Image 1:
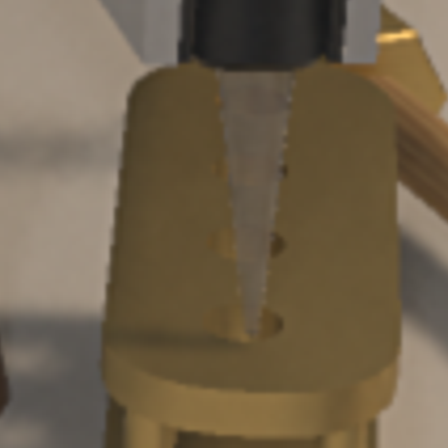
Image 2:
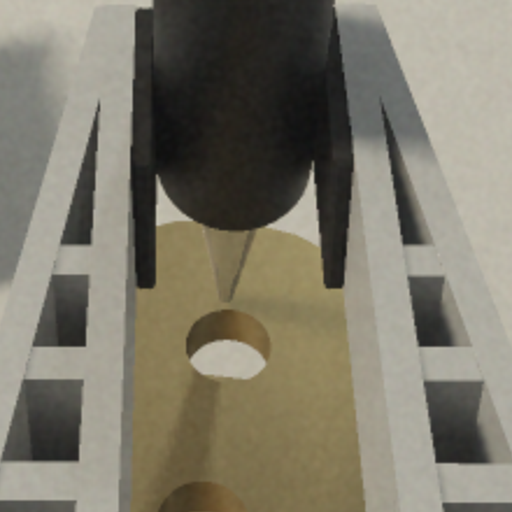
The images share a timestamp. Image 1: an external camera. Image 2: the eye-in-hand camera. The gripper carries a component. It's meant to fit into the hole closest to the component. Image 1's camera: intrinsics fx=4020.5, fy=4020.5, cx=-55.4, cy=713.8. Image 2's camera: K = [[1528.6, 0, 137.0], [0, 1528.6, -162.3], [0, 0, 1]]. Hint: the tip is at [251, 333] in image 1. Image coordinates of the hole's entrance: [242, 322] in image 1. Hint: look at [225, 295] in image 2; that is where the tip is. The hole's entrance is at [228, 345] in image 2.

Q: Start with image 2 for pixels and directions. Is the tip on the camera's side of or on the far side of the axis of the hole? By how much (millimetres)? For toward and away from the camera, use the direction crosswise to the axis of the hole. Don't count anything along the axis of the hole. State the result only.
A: Far side, 4.8 mm
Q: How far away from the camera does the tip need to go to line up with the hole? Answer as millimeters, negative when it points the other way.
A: -4.8
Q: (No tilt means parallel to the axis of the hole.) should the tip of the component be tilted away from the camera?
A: no
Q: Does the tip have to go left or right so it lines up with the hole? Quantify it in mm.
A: Right, 0.3 mm
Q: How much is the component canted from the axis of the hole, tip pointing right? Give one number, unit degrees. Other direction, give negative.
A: -1
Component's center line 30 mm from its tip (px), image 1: [257, 31]
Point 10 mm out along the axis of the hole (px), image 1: [249, 232]
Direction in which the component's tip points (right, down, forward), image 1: [0.01, 0.95, 0.31]
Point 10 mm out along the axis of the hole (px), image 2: [229, 279]
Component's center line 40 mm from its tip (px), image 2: [237, 85]
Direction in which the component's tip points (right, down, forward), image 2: [0.02, 0.64, 0.77]
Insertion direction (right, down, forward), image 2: [0.03, 0.81, 0.59]
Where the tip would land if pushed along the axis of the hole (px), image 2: [225, 303]
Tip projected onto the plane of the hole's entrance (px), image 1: [250, 344]
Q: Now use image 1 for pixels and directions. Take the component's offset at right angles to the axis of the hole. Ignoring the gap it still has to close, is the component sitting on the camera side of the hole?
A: Yes
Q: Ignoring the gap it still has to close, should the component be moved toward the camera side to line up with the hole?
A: No
